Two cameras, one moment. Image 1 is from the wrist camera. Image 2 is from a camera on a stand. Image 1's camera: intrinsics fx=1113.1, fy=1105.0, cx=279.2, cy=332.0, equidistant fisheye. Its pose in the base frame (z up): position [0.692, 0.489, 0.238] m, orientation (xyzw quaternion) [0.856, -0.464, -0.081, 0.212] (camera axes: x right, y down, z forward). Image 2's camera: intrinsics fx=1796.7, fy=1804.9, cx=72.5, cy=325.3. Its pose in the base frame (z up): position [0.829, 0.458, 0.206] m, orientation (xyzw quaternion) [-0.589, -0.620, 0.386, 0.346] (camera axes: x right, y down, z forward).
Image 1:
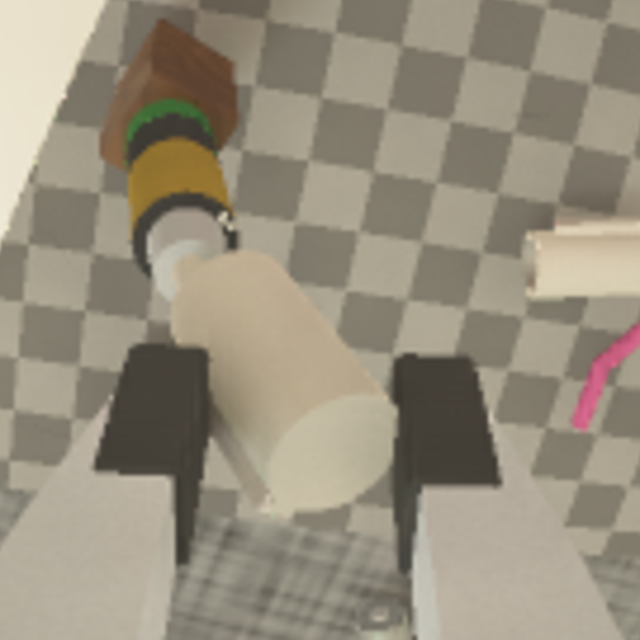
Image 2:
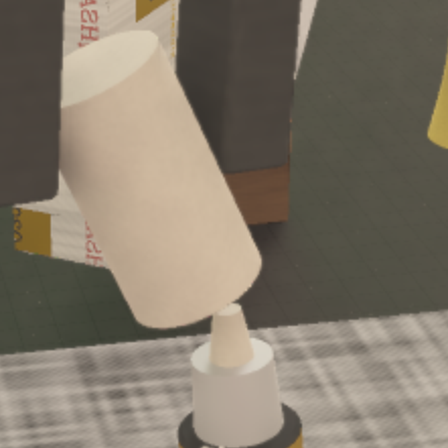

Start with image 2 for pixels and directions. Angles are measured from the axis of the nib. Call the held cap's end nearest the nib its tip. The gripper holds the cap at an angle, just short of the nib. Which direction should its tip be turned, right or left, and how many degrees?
Left, 17.8 degrees

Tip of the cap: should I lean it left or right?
Left.

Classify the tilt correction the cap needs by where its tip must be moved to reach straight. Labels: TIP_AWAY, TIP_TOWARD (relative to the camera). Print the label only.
TIP_TOWARD

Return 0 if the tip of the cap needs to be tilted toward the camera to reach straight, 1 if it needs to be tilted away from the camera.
0

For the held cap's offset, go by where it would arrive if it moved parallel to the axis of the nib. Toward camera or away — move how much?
2.6 mm away from the camera.
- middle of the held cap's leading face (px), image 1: (229, 305)
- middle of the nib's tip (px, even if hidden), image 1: (194, 294)
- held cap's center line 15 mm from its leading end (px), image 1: (281, 377)
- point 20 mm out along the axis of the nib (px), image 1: (208, 378)
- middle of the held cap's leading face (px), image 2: (197, 287)
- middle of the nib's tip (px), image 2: (227, 309)
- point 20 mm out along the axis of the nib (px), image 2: (210, 148)
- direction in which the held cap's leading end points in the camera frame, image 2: [0.43, 0.79, 0.44]
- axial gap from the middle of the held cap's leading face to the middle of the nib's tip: 4.5 mm
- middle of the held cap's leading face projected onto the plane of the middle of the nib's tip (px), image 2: (201, 322)
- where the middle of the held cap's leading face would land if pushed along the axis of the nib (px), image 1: (226, 288)

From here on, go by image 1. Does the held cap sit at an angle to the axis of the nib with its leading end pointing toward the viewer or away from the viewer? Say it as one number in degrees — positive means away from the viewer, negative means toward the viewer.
-10.0

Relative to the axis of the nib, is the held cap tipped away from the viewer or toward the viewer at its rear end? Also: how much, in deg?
10.0° away
